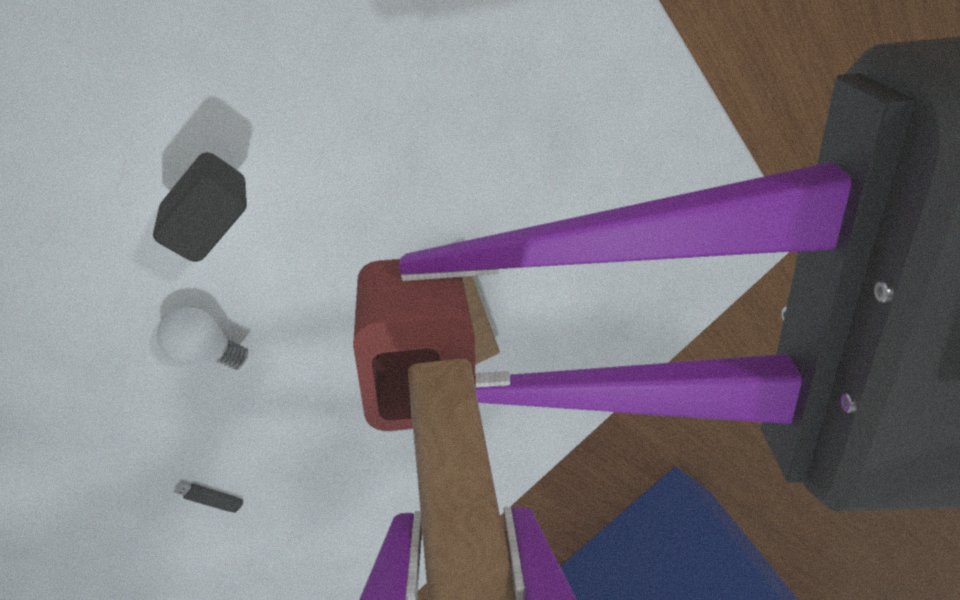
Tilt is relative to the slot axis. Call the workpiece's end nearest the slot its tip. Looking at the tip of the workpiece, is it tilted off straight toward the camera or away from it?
Toward
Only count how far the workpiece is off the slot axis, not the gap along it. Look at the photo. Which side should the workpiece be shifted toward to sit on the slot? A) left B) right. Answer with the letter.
A
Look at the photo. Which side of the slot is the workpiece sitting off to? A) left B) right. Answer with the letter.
B
